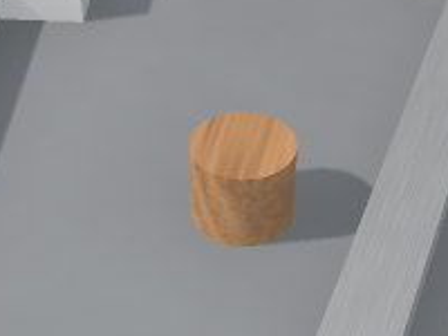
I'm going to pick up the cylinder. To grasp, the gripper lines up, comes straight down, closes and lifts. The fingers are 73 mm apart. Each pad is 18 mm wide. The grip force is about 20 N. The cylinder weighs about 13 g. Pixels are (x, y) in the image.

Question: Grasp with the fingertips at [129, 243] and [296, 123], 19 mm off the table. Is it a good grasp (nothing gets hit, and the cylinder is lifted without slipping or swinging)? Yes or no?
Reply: Yes
